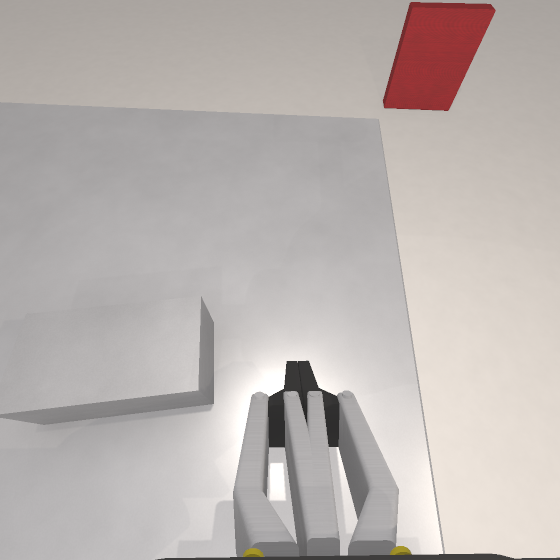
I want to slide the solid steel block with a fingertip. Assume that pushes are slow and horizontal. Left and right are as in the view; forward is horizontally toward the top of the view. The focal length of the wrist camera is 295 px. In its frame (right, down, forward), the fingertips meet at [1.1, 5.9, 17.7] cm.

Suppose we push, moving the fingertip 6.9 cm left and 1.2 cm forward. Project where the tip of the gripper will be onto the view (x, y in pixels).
[186, 357]

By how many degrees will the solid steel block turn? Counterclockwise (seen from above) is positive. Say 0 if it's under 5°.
0
